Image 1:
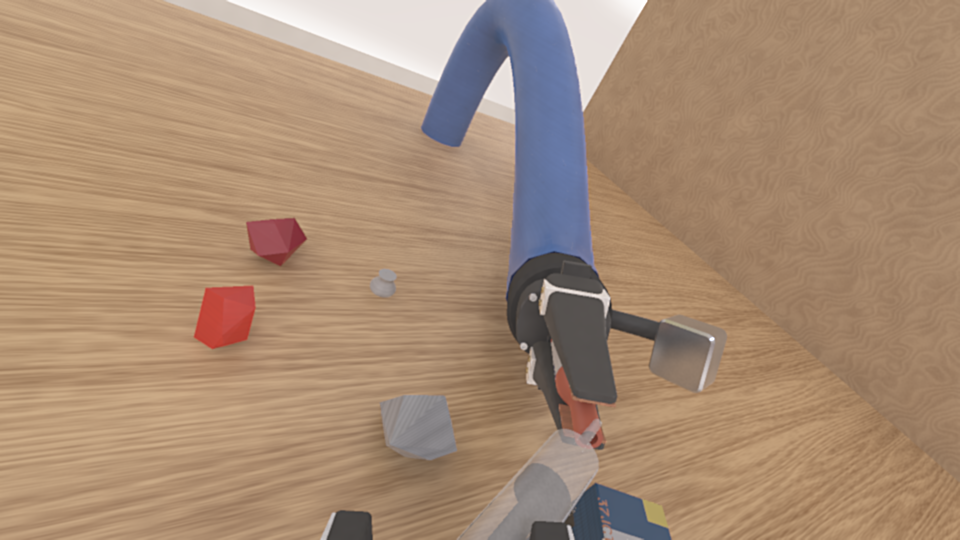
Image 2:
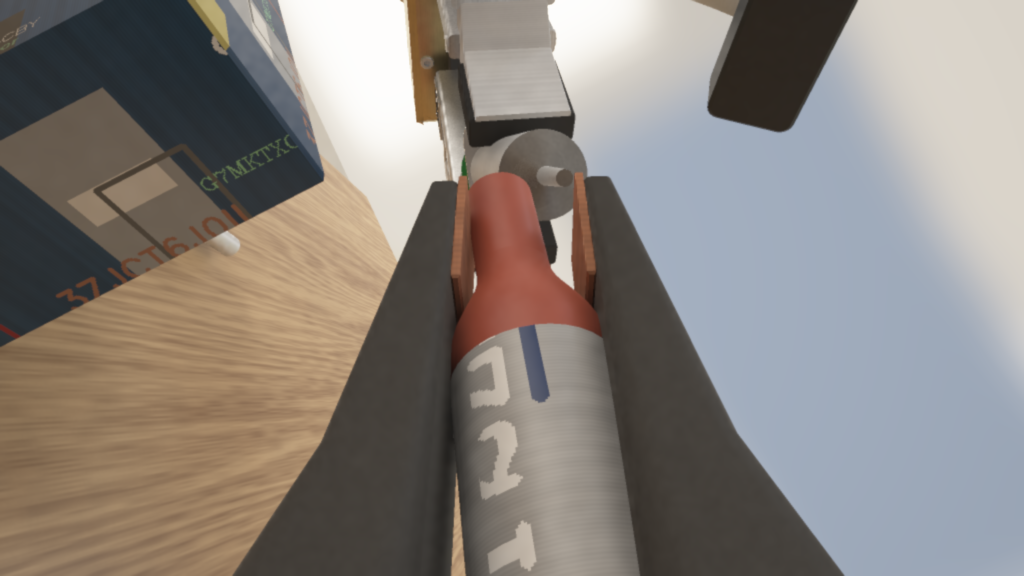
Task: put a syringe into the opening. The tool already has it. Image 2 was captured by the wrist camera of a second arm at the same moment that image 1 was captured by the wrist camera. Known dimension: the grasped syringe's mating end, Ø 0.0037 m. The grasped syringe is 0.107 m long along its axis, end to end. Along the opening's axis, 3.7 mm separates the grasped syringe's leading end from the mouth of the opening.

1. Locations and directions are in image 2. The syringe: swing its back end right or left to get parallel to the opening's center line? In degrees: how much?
right, 8°

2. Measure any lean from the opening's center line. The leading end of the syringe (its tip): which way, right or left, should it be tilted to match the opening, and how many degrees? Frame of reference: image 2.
Left, 8°

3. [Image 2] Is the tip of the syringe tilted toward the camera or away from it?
toward

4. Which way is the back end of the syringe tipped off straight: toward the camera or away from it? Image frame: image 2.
The back end is tipped away from the camera.

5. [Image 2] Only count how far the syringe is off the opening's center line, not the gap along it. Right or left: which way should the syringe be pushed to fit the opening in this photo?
It should be pushed to the left.

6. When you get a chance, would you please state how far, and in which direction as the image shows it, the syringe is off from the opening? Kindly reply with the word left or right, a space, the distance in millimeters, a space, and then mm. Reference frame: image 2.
right 11 mm
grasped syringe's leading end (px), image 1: (598, 422)
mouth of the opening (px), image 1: (588, 438)
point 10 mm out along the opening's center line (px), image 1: (592, 458)
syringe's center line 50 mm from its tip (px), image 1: (522, 518)
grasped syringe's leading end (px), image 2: (564, 178)
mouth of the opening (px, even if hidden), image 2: (498, 199)
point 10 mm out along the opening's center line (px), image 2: (491, 164)
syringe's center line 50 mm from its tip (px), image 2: (520, 172)
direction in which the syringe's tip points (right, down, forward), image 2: [0.13, 0.18, -0.97]
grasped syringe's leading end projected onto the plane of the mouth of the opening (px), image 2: (568, 191)
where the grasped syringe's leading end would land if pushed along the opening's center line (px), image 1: (596, 415)

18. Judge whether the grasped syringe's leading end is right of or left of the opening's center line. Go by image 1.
right

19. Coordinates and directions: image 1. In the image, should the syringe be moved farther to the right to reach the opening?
No
